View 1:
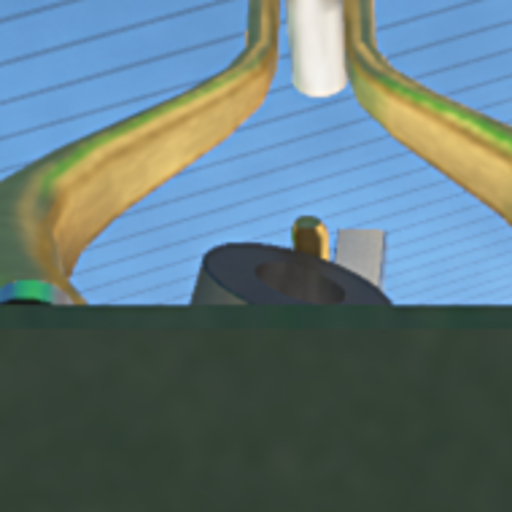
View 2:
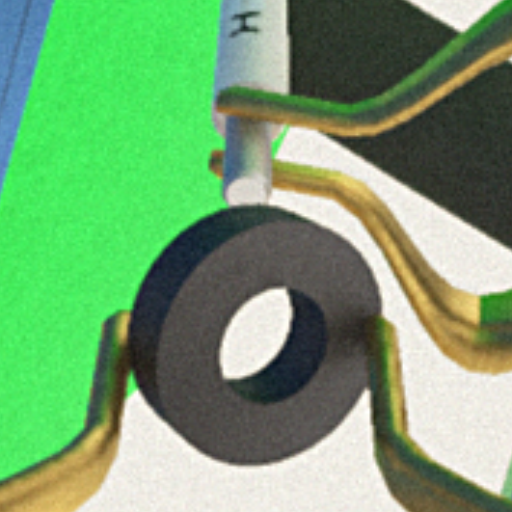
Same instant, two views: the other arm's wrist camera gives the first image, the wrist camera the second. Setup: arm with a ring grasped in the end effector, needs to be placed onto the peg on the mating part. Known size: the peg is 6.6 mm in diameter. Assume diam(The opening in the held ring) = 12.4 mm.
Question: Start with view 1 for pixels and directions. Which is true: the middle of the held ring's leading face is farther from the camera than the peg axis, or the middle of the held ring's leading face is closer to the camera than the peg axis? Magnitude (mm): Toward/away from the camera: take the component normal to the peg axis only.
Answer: 1.0 mm farther

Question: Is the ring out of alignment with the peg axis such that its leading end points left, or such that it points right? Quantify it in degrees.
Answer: 22 degrees right

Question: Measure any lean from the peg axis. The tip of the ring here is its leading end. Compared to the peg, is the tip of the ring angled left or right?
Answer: Right.

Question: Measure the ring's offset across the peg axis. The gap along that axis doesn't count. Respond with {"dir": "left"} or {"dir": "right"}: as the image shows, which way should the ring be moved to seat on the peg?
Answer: {"dir": "right"}

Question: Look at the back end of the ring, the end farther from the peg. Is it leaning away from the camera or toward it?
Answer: Toward it
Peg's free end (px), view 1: (321, 83)
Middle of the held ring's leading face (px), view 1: (300, 282)
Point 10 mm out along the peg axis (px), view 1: (327, 149)
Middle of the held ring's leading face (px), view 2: (239, 323)
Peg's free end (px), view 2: (246, 194)
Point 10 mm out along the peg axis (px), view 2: (244, 239)
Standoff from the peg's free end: 32.9 mm
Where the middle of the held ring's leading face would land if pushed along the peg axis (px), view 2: (246, 161)
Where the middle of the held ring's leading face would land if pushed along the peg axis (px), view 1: (278, 82)

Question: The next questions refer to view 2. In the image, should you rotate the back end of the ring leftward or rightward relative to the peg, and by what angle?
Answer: Leftward, 29°

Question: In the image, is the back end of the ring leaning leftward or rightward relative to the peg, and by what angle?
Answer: Rightward, 29°
